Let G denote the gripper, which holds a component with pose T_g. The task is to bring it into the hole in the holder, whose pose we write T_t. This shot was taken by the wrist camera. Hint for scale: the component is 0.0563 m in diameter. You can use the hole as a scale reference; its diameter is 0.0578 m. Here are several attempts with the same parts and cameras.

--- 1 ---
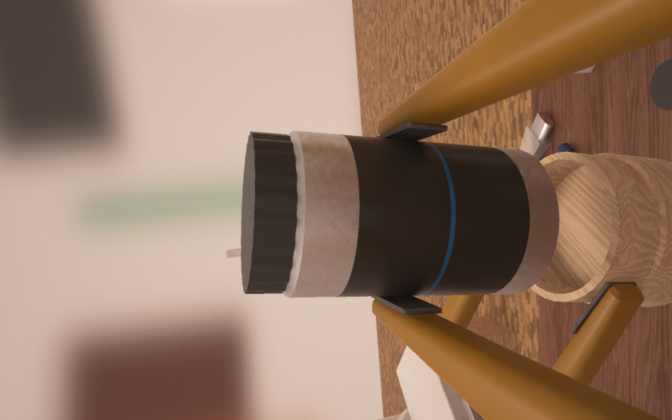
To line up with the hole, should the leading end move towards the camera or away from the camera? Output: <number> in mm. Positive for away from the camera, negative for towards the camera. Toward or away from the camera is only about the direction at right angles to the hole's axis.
9.8
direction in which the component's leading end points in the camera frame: [0.96, 0.04, 0.27]

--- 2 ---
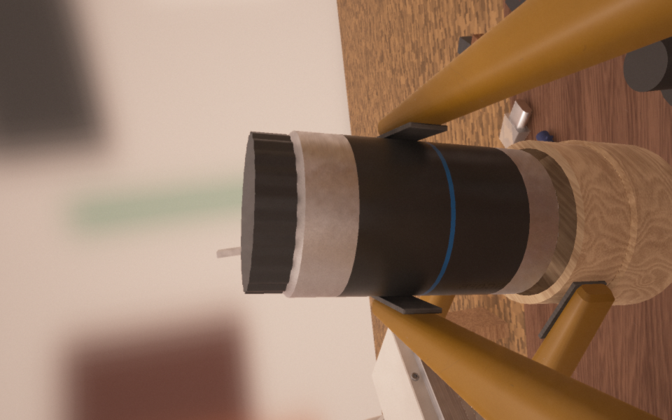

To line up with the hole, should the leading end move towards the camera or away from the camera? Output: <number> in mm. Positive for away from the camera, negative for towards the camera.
-0.1
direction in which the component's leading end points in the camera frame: [0.96, 0.04, 0.27]

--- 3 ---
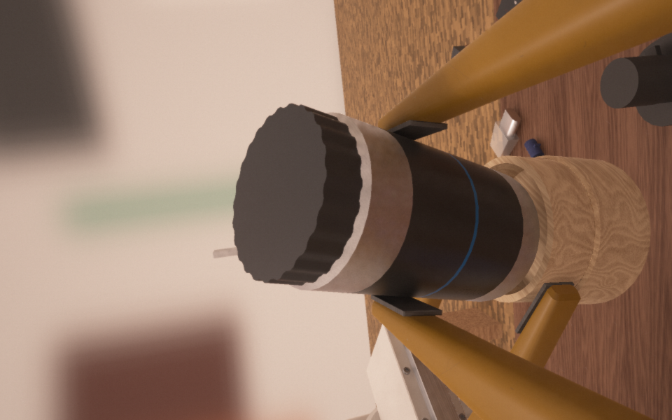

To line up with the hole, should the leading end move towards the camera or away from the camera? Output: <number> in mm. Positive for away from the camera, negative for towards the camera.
1.5
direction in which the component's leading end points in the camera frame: [0.79, 0.16, 0.59]

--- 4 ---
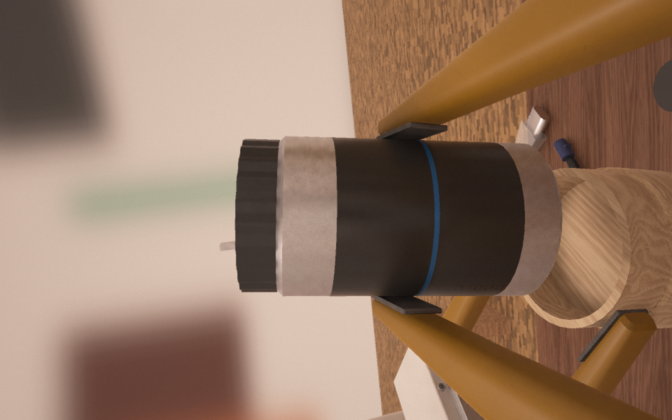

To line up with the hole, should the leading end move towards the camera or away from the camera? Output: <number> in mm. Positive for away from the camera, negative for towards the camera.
8.1
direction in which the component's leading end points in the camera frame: [1.00, 0.02, 0.10]
